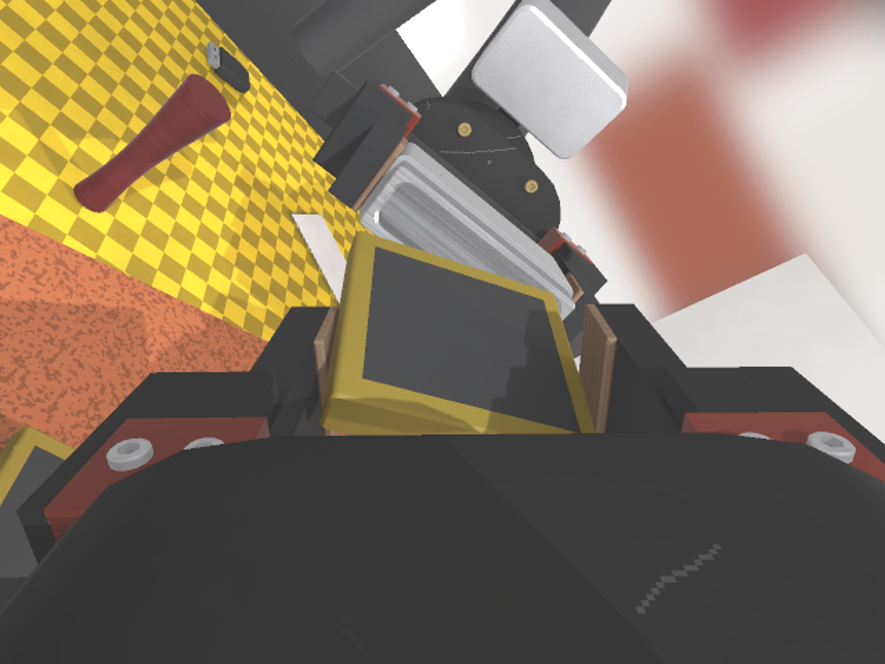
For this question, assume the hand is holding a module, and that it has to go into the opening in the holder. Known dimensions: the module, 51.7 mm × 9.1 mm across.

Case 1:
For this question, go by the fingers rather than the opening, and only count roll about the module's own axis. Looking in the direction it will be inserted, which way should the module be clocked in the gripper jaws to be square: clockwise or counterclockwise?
Counterclockwise

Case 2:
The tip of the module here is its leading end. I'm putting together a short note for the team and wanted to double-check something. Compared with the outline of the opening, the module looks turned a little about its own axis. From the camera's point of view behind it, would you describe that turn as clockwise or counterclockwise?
Counterclockwise

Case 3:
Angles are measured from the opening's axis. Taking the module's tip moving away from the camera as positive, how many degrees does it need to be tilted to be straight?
16°

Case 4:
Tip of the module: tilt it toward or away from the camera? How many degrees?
Away, 16°

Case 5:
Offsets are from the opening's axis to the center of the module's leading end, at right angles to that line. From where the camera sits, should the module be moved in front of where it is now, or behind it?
behind

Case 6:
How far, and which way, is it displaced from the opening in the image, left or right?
4.7 mm left

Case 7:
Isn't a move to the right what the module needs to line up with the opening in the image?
Yes

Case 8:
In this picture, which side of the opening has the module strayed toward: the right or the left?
It has strayed toward the left.
